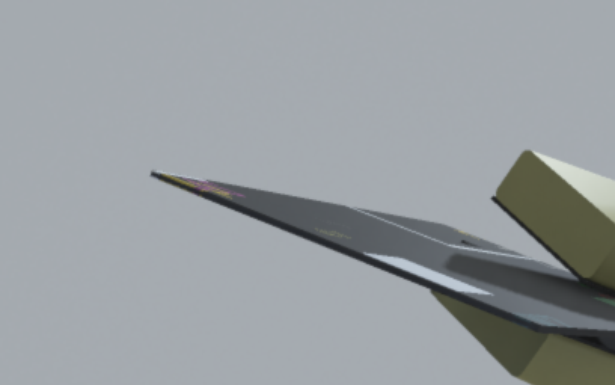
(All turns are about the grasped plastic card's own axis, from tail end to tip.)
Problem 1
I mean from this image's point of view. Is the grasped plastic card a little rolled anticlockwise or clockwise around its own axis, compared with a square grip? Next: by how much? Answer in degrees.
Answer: 17° anticlockwise

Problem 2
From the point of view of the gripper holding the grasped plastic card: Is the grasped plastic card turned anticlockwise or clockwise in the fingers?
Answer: Clockwise

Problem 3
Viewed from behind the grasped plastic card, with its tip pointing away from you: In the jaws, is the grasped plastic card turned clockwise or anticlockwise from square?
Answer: Clockwise
